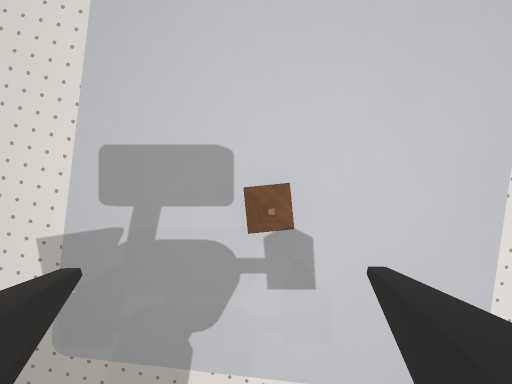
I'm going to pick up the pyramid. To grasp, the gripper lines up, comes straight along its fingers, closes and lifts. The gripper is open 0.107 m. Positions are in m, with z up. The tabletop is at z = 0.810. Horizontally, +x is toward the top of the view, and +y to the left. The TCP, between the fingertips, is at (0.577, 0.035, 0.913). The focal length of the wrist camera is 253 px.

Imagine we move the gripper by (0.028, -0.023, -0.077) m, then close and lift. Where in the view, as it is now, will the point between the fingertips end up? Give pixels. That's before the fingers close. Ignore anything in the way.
(271, 192)

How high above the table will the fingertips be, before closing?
0.026 m

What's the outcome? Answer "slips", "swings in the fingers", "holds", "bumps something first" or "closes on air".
closes on air

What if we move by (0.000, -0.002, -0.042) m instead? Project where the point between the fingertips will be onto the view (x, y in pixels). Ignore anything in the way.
(237, 245)

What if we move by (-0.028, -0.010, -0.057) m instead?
(252, 285)
